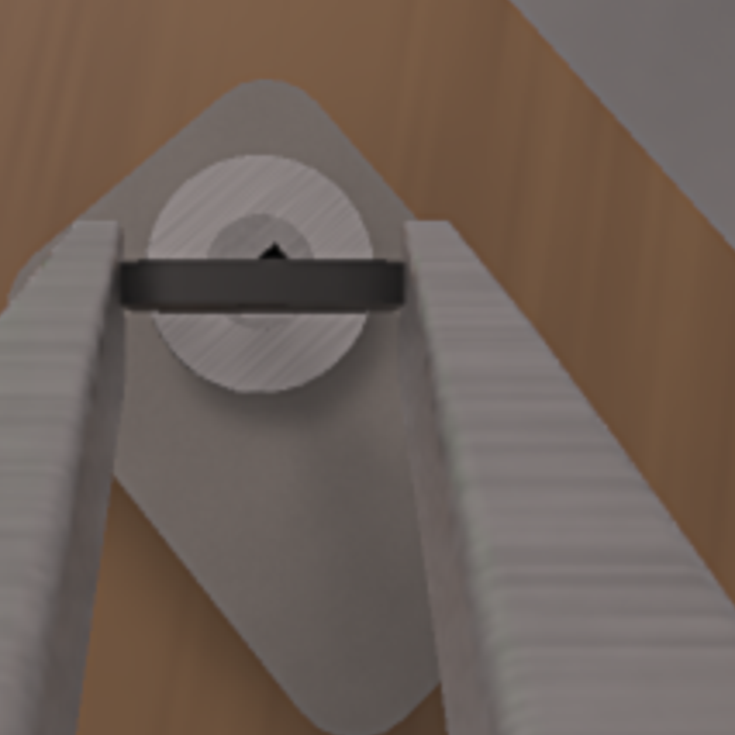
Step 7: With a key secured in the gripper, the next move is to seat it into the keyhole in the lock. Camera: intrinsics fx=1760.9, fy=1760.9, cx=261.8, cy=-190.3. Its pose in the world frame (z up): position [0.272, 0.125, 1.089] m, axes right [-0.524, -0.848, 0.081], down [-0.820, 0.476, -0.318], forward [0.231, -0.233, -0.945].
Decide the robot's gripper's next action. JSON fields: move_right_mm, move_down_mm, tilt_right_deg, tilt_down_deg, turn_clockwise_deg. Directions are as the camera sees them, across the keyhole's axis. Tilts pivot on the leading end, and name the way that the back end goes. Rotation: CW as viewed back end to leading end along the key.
{"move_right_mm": 0.9, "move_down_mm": -4.4, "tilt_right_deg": 5, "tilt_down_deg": -1, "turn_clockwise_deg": -41}

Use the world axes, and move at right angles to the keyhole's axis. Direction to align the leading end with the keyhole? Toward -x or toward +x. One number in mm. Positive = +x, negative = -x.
+3

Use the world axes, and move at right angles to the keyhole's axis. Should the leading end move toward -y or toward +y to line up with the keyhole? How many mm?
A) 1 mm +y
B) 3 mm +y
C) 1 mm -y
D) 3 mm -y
D

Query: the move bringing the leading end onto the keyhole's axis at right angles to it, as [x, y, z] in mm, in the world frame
[3.3, -3.0, 0.0]

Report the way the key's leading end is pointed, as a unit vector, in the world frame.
[-0.03, -0.07, -1.00]

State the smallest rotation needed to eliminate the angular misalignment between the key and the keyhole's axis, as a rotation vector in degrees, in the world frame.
[4, -2, 0]
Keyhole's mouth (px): (260, 271)
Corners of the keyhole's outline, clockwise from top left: (229, 281), (275, 241), (290, 260), (245, 301)
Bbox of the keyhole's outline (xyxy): [229, 241, 290, 301]
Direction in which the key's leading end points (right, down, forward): [0.00, 0.31, 0.95]
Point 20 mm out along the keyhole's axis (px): (276, 256)

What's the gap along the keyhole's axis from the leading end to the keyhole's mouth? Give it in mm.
Can't tell exactly from nearly end-on: probably 9 to 29 mm. A side view would help.
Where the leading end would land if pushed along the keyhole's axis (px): (252, 313)
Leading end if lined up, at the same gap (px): (270, 261)
